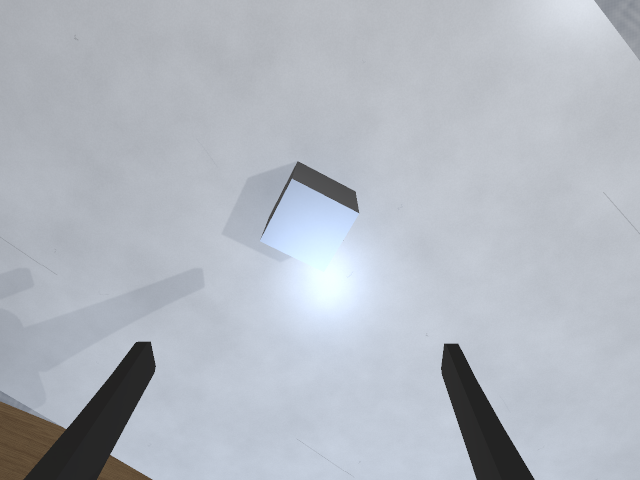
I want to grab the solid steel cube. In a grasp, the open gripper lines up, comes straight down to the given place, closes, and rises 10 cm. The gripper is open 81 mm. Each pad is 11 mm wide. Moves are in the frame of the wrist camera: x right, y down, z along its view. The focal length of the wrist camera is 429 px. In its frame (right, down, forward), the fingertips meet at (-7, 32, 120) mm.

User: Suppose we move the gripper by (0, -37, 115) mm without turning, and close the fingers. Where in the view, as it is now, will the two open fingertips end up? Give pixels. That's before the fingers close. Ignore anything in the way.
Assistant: (234, 231) and (382, 230)

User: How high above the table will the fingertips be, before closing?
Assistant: 16 mm

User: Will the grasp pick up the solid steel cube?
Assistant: Yes.

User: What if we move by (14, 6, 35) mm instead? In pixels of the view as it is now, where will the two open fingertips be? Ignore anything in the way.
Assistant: (228, 345) and (453, 346)

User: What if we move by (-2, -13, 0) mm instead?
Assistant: (147, 306) and (436, 307)

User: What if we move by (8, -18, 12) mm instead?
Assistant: (192, 287) and (456, 287)

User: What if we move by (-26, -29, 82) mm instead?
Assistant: (165, 246) and (336, 246)

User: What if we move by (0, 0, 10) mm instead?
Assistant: (166, 345) and (433, 347)

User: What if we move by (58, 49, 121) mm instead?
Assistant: (339, 384) and (484, 385)
